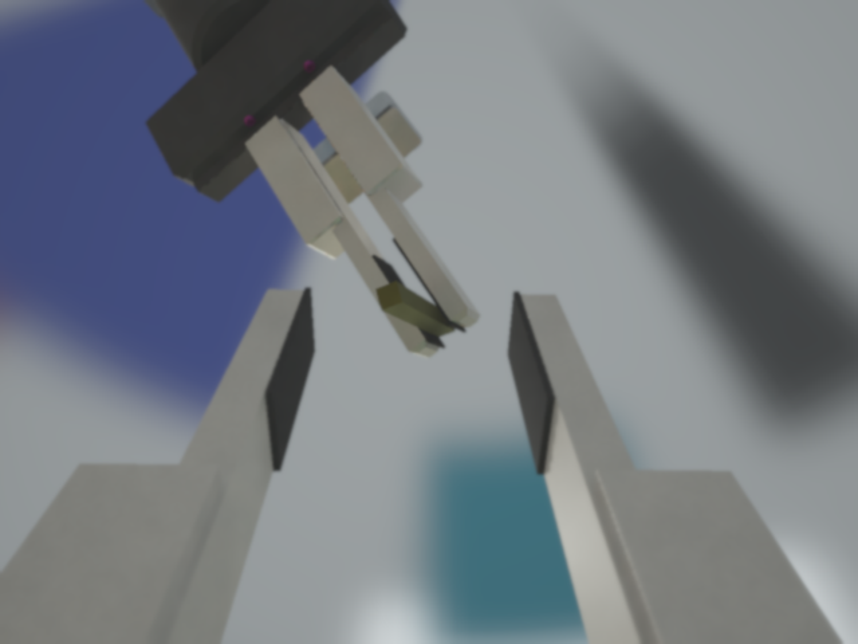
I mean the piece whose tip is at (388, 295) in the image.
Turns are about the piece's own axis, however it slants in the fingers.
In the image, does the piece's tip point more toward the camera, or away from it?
toward

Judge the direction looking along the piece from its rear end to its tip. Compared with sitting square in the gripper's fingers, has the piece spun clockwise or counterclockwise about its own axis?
counterclockwise

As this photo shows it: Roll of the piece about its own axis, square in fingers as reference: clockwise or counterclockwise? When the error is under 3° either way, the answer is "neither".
clockwise

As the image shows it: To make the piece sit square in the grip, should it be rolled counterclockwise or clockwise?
counterclockwise
